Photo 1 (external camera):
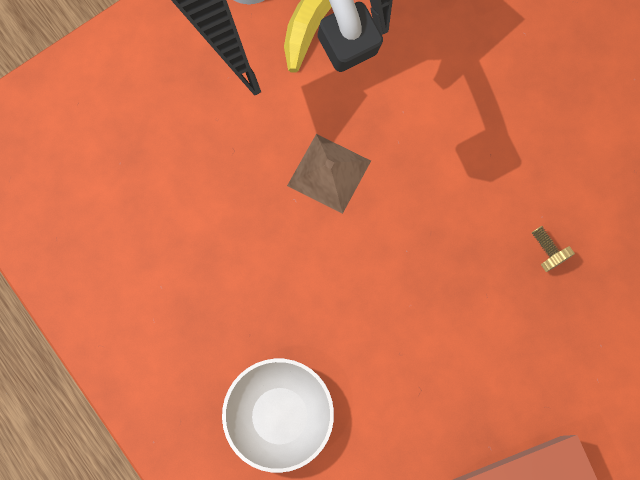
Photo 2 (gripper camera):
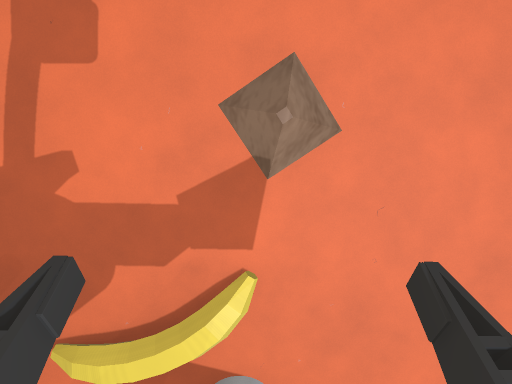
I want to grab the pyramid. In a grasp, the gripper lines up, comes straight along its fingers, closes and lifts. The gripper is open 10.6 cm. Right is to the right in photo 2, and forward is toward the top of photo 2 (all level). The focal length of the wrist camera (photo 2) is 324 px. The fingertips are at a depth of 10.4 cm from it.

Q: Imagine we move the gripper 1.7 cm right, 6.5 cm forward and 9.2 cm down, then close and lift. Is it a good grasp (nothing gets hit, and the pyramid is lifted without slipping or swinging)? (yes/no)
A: no

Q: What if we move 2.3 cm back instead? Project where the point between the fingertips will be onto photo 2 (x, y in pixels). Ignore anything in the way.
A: (248, 336)

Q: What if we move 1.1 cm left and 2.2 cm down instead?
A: (221, 246)
